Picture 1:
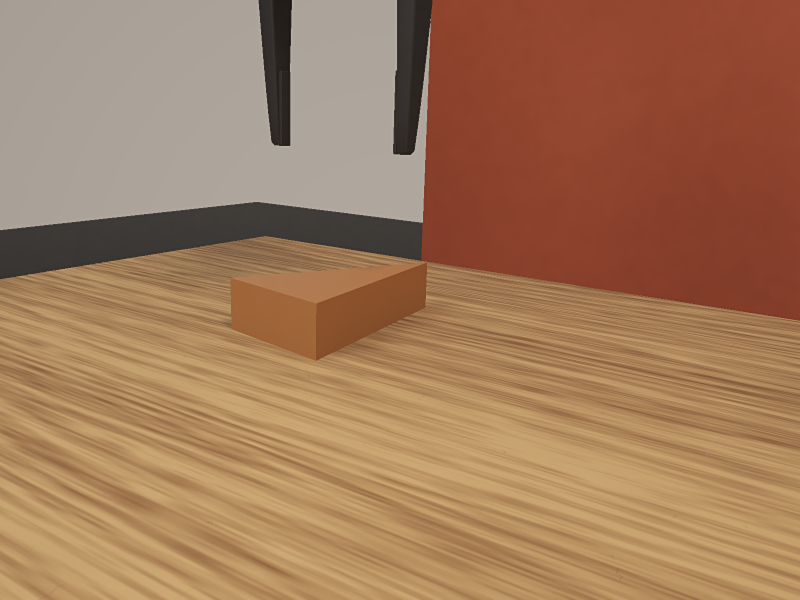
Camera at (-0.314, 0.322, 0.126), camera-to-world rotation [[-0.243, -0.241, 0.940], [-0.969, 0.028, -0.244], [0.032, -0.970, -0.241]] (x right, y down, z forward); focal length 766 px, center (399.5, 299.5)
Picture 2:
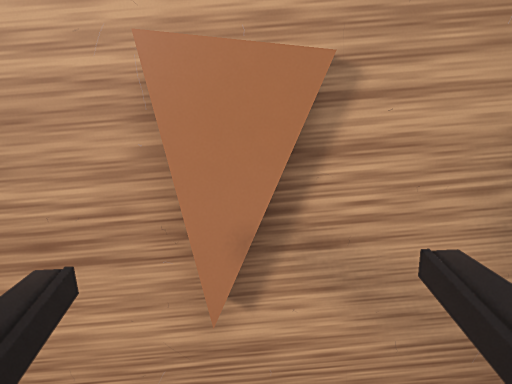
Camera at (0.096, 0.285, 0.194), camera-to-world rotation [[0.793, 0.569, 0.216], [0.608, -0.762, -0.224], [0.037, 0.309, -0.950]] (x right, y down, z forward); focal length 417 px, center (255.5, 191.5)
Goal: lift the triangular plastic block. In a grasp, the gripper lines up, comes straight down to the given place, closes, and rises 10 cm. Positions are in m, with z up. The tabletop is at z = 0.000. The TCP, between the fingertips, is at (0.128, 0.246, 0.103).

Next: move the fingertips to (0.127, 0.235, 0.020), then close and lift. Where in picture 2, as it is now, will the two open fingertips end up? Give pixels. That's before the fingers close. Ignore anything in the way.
(131, 200) and (321, 191)

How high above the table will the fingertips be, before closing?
0.020 m

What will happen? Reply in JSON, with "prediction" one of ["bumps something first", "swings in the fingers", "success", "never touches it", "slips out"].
{"prediction": "success"}
